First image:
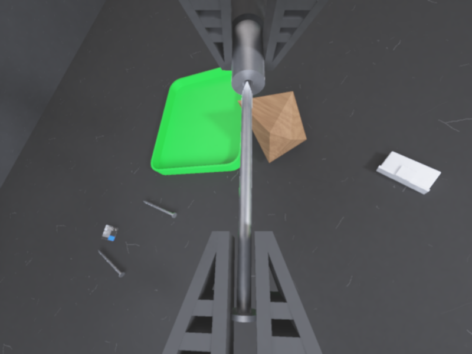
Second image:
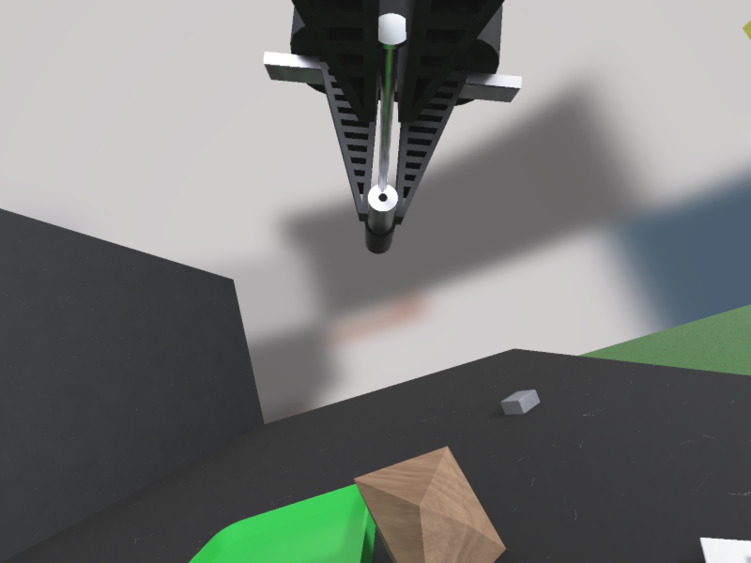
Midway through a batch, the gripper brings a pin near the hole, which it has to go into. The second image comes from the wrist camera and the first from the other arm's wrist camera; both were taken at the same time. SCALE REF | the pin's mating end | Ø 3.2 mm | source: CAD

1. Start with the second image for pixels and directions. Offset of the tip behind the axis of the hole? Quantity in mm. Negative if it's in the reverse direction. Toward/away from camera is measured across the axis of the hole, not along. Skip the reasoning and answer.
1.5
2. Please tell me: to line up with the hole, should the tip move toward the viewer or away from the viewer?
toward
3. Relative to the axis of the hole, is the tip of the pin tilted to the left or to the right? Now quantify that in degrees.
1° right
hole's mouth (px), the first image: (248, 83)
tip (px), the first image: (247, 82)
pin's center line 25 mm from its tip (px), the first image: (246, 152)
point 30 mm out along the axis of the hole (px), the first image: (249, 168)
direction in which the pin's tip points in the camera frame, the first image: [0.03, -0.93, 0.36]
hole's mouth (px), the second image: (382, 197)
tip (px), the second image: (382, 192)
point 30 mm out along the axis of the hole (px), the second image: (388, 149)
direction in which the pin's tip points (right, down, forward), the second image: [0.00, 0.22, 0.98]
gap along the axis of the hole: 0.9 mm
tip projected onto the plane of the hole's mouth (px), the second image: (382, 193)
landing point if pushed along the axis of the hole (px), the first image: (247, 80)
